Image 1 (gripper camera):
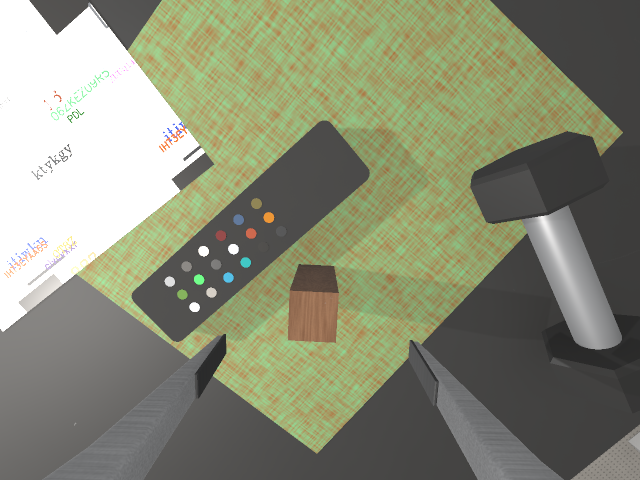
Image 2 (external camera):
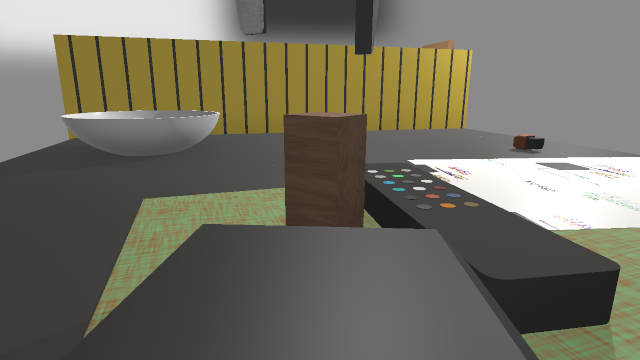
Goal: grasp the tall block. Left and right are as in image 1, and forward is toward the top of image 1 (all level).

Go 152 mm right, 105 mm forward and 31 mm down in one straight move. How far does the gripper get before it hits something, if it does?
All the way
